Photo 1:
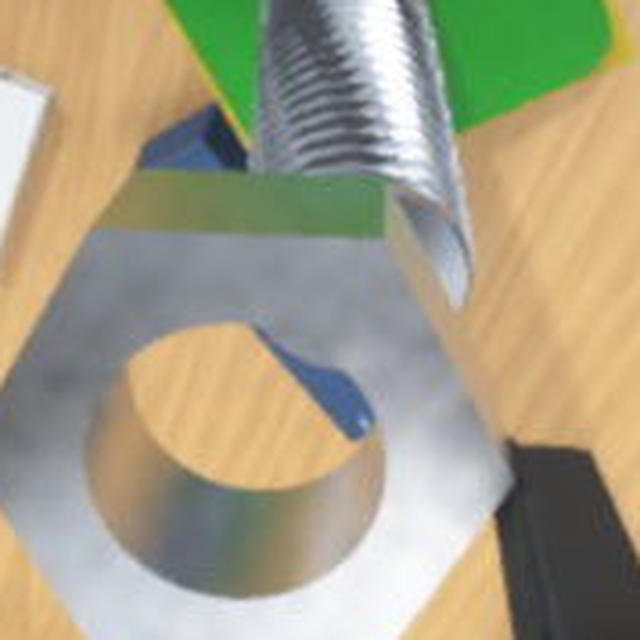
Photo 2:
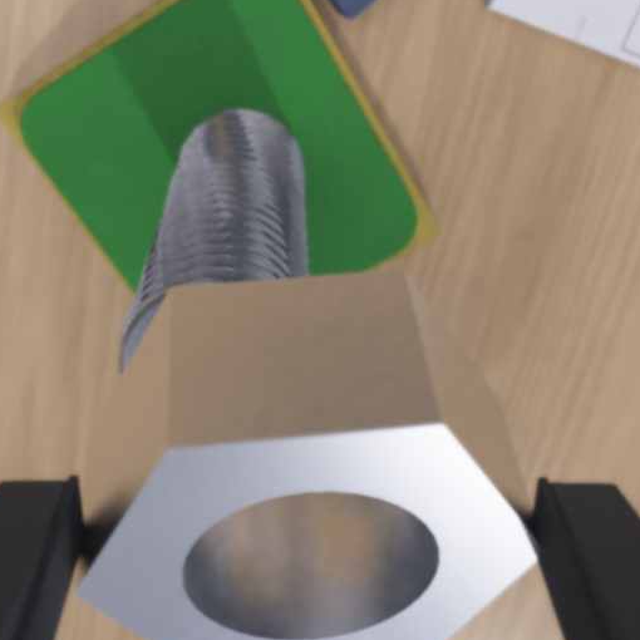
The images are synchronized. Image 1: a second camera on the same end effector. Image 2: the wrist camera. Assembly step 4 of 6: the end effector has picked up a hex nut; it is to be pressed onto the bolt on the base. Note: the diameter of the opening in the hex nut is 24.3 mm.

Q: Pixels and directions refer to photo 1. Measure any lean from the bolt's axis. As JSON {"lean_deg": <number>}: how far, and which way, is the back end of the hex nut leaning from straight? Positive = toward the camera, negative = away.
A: {"lean_deg": 16}
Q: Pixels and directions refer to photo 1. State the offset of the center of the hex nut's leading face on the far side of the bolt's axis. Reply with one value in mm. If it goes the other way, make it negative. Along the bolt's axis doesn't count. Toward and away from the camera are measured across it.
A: +1.3
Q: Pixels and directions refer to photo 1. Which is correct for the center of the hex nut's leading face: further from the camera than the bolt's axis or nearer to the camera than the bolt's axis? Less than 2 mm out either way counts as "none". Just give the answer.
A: none
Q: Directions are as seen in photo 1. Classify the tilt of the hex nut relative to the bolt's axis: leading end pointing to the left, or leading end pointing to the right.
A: right
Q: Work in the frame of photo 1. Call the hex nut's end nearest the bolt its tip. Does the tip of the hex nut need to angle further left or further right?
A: Further left
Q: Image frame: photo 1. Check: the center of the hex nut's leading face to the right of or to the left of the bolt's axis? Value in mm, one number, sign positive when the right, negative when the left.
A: -9.9
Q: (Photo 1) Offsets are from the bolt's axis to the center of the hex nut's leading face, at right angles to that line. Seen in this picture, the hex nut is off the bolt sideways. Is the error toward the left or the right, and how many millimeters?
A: Toward the left, 9.9 mm
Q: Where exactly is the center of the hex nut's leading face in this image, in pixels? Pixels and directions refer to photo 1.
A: [257, 373]
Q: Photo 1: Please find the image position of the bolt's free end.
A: [358, 284]
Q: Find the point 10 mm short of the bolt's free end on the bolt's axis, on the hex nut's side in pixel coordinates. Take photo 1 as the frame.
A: [362, 343]
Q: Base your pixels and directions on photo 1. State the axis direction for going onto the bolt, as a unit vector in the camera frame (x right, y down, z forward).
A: [0.02, -0.61, 0.80]
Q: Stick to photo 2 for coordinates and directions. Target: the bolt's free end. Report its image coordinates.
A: [213, 371]
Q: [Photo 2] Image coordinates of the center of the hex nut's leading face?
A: [295, 413]
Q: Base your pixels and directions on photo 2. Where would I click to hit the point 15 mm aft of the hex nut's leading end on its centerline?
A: [307, 525]
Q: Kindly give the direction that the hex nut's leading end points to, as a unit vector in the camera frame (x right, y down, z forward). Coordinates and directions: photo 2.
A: [-0.08, -0.69, 0.72]
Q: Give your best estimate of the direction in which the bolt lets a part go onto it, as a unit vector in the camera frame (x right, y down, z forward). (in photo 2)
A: [-0.01, -0.47, 0.88]
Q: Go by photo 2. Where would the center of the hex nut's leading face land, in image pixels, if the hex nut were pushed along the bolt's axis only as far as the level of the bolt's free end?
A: [294, 356]
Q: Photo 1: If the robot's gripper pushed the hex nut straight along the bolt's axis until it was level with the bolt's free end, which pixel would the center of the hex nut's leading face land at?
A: [260, 295]
